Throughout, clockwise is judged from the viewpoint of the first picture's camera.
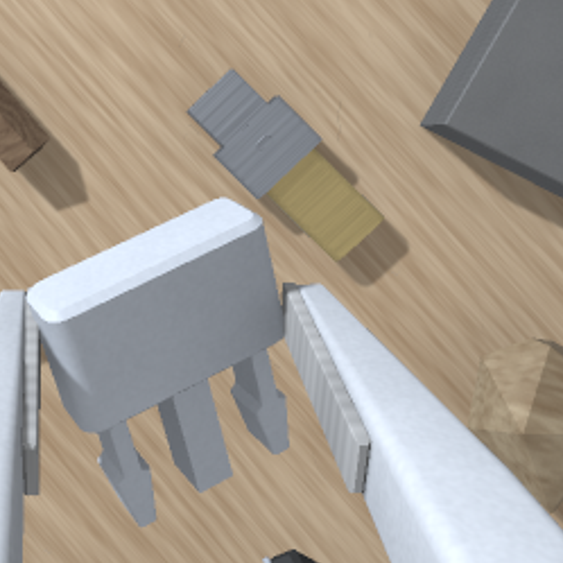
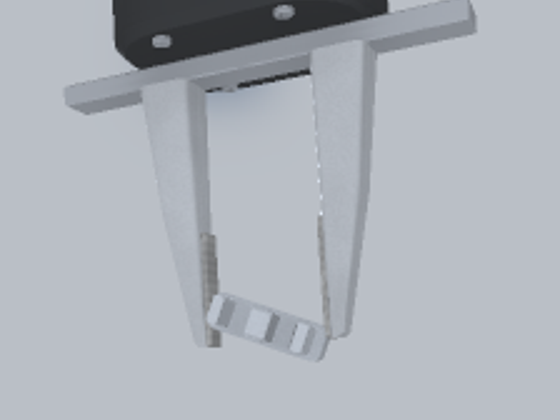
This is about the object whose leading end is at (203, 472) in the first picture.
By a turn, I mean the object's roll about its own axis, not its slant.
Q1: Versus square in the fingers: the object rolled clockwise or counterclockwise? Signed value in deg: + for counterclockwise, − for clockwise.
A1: +23
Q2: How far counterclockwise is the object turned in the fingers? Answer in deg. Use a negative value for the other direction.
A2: +23
